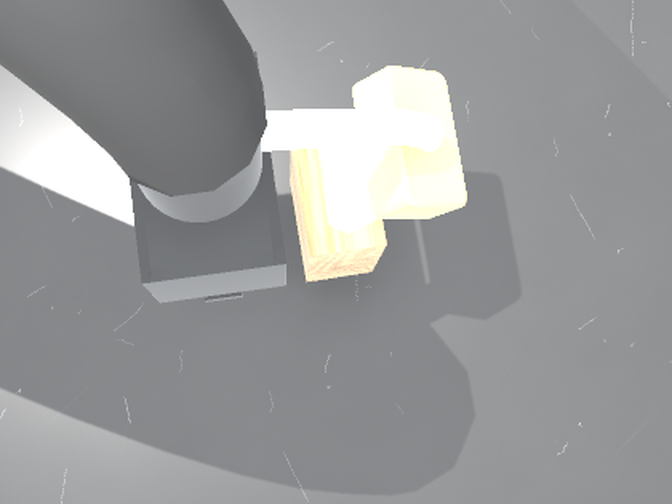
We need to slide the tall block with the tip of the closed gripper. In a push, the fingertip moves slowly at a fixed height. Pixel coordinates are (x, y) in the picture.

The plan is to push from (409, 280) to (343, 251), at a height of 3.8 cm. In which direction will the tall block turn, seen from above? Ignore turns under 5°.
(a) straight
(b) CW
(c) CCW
b
